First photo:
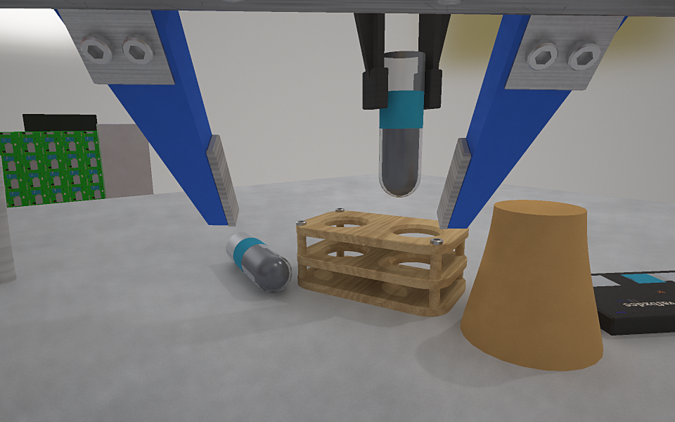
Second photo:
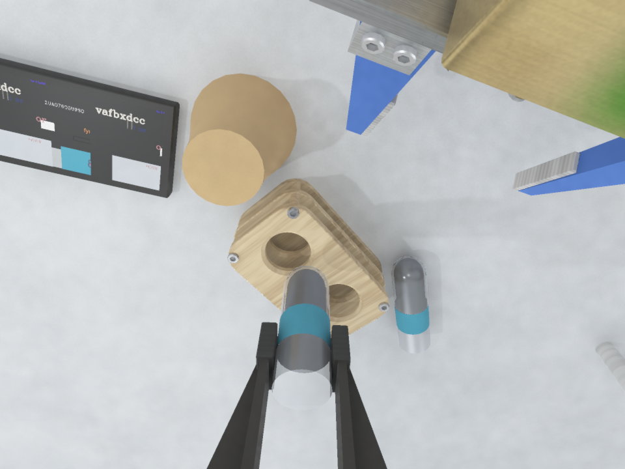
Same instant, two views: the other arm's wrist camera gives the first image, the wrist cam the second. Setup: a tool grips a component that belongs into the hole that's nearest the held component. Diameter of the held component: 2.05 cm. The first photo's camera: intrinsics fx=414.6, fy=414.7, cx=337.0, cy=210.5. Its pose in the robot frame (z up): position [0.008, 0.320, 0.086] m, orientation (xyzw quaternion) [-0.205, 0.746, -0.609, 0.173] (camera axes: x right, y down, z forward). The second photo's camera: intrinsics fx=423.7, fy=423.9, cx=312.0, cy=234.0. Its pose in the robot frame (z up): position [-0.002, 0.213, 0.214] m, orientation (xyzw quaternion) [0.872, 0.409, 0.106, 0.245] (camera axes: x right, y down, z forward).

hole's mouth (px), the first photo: [416, 230]
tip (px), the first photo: [399, 196]
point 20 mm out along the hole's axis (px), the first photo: [417, 191]
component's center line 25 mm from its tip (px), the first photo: [400, 145]
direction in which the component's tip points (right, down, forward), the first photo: [0.01, 0.98, 0.20]
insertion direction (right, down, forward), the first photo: [0.01, 0.98, 0.20]
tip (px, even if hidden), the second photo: [306, 275]
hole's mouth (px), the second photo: [287, 254]
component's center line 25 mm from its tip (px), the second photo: [305, 310]
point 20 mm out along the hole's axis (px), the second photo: [285, 277]
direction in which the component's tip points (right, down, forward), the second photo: [0.01, -0.51, 0.86]
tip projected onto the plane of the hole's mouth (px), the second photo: [307, 254]
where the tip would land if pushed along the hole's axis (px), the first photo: [398, 232]
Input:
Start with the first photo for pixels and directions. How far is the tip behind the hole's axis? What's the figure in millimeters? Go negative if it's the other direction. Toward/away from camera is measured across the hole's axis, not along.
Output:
-4.9
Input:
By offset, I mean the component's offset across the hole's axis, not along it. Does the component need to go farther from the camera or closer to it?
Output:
Farther from the camera, by 4.9 mm.
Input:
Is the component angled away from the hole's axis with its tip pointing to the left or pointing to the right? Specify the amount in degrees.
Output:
0 degrees
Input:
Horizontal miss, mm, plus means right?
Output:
-9.0 mm
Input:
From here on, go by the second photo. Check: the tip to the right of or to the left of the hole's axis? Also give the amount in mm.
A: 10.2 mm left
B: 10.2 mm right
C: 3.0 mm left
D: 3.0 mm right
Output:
B
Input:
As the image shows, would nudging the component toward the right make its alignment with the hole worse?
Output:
Yes
